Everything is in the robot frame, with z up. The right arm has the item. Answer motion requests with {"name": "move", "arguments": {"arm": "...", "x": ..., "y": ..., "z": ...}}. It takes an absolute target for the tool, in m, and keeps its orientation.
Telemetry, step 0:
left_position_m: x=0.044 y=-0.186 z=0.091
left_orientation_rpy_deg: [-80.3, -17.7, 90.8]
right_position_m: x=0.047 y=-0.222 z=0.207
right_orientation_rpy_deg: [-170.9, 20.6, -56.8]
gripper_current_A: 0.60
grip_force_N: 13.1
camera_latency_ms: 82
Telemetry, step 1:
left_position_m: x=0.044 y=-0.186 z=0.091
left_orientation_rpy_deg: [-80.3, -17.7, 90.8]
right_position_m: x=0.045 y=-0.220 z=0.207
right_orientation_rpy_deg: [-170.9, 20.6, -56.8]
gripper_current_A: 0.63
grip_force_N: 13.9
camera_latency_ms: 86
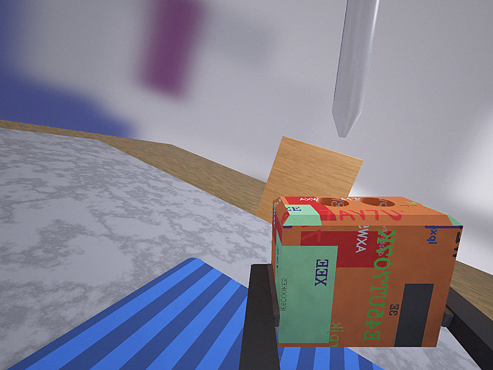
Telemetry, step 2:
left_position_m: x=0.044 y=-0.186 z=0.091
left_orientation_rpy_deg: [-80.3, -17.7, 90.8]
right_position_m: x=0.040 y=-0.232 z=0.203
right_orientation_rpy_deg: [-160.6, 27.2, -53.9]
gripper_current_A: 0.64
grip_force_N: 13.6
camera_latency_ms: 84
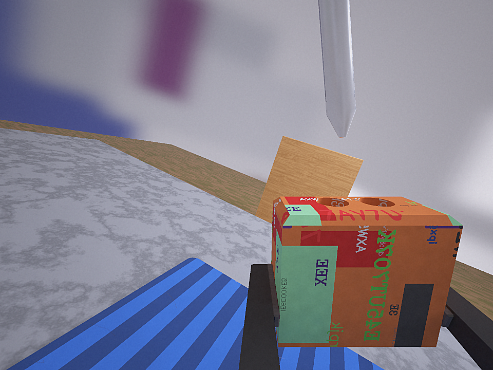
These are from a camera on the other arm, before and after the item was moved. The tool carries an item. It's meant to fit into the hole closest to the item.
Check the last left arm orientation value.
[-80.3, -17.7, 90.8]
